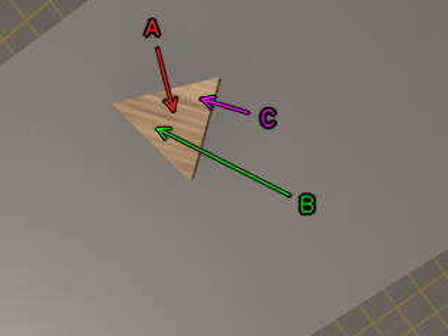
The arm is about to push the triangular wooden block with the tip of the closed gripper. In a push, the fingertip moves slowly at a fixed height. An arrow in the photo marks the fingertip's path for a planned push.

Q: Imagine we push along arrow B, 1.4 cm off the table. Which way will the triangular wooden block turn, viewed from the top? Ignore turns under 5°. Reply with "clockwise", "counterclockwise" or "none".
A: clockwise
